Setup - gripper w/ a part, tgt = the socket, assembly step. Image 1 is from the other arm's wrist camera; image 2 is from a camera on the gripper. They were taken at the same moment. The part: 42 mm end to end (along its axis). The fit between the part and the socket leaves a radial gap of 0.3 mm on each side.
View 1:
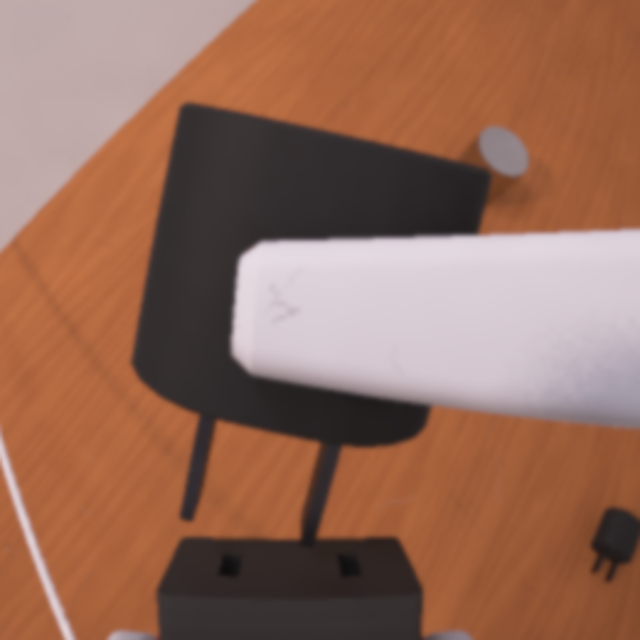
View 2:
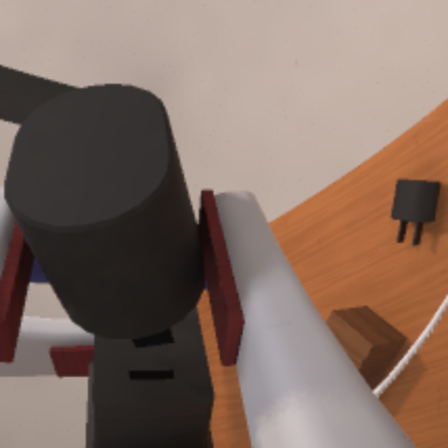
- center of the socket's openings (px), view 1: [289, 565]
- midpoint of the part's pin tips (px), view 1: [248, 521]
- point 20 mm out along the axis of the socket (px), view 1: [289, 386]
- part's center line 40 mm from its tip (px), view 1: [333, 151]
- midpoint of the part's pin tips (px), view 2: [153, 314]
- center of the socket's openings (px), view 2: [149, 349]
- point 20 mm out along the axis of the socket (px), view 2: [153, 266]
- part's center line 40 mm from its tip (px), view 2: [90, 154]
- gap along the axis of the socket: 4.9 mm
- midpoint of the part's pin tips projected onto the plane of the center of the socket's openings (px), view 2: [152, 332]
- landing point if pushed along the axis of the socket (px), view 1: [249, 562]
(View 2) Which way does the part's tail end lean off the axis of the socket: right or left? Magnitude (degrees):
left, 13 deg
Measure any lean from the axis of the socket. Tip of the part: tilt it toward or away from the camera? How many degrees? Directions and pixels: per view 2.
Toward, 14°
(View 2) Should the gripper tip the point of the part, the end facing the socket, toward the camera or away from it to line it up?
Toward the camera
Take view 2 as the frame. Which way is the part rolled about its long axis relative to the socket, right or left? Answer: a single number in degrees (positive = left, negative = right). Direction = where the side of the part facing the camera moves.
+1
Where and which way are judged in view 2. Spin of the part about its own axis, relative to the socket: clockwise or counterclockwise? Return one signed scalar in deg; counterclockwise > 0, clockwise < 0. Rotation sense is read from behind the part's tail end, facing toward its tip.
-1
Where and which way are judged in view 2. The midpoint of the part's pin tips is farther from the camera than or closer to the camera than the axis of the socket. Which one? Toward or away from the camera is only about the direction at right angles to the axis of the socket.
farther
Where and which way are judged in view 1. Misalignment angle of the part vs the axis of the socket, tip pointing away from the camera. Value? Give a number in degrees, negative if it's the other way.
+15
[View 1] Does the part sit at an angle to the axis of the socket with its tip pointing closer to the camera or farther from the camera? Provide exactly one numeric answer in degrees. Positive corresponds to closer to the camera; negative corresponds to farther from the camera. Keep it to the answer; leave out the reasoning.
-15
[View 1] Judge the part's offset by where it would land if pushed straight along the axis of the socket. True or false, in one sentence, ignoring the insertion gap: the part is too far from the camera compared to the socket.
True, it is too far from the camera.
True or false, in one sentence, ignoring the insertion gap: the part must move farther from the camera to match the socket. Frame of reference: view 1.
False, it must not move farther from the camera.
